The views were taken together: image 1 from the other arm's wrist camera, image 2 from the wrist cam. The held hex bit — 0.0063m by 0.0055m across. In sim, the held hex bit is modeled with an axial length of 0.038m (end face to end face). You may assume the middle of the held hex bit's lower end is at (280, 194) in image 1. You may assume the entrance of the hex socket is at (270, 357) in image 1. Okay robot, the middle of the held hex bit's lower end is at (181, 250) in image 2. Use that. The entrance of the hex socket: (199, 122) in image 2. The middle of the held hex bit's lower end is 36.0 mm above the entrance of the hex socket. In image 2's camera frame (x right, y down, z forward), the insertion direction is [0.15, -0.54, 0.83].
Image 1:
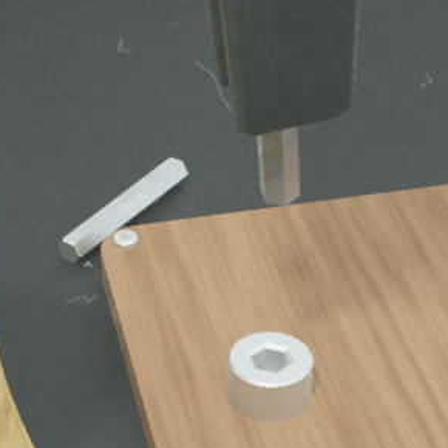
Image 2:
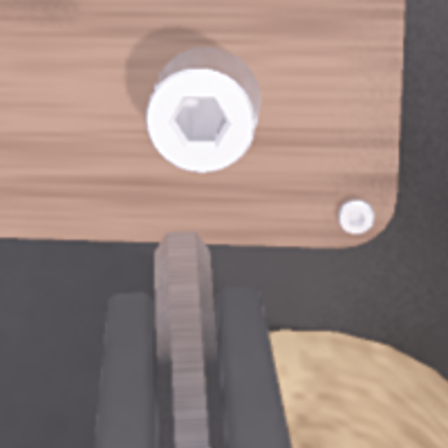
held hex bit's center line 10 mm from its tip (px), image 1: (277, 147)
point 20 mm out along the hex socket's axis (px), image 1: (274, 265)
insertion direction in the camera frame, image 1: [0.07, 0.77, 0.64]
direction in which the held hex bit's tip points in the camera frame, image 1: [0.17, 0.63, 0.76]
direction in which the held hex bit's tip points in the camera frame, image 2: [-0.02, -0.64, 0.77]
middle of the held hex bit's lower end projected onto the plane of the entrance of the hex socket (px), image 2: (219, 126)
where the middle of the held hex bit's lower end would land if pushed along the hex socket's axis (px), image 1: (271, 367)
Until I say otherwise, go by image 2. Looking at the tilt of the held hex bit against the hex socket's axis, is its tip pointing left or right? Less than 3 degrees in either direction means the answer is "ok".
left
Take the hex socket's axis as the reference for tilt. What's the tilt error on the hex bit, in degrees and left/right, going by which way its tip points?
11° left
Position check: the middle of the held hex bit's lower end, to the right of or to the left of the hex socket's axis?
right
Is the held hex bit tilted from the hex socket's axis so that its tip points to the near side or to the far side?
near side
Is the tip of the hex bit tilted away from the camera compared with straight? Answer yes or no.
no
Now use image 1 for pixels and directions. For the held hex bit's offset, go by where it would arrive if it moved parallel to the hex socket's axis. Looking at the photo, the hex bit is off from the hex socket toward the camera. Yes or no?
Yes
